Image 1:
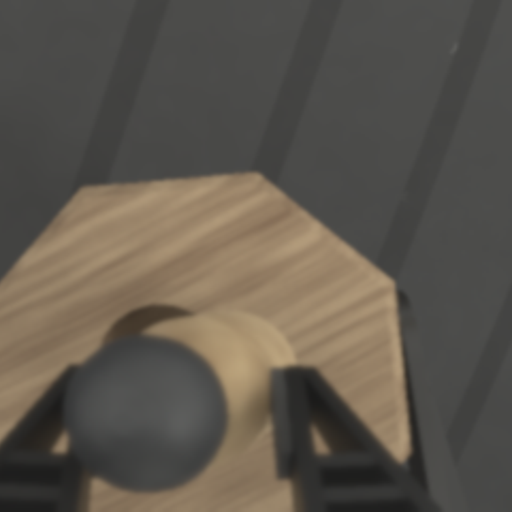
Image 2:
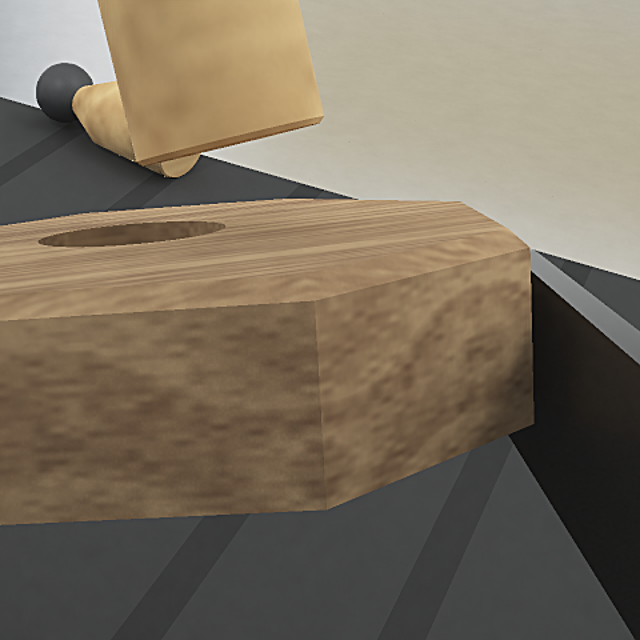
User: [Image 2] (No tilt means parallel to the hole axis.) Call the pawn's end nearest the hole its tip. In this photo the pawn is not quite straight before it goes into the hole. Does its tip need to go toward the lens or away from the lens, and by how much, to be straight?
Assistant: Away from the lens, 4°

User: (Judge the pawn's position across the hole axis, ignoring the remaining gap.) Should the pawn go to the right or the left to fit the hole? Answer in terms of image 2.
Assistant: It should go to the left.

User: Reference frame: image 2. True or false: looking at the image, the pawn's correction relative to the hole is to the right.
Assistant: False

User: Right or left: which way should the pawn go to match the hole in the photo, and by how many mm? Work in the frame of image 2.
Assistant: Left, 9.9 mm

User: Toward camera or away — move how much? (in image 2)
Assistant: 2.0 mm away from the camera.

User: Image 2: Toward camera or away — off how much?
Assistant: 2.0 mm toward the camera.

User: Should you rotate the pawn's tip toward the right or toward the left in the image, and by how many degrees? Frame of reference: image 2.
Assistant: Toward the left, 9°
